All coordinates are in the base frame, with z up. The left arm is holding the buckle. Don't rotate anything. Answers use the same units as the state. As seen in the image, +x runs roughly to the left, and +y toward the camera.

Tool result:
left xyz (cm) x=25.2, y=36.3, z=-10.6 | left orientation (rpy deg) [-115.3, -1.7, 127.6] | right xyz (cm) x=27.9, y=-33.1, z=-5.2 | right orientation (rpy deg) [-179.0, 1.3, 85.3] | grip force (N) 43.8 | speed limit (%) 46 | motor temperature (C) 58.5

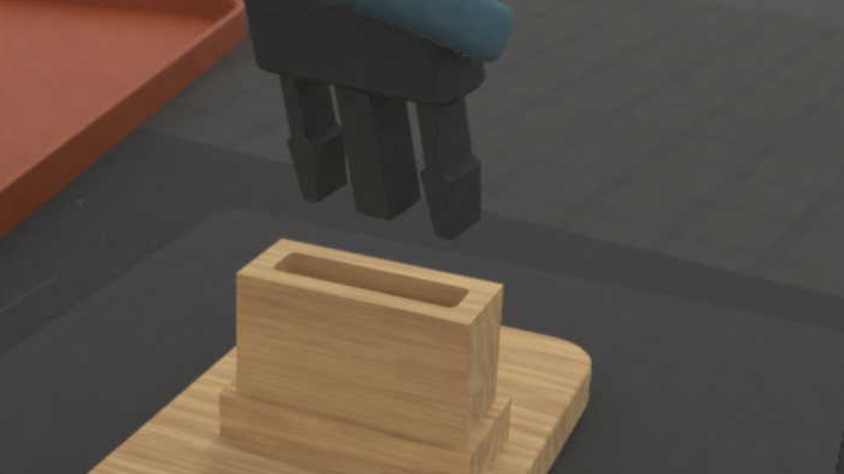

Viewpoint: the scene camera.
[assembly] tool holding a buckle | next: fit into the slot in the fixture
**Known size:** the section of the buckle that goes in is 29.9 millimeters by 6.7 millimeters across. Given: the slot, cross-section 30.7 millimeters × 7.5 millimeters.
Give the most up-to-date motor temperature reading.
58.5 C
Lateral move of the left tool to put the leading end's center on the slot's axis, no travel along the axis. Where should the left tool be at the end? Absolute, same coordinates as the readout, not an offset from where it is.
x=25.4, y=34.3, z=-10.6
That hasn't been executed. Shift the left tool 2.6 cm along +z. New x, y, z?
x=25.2, y=36.3, z=-8.0
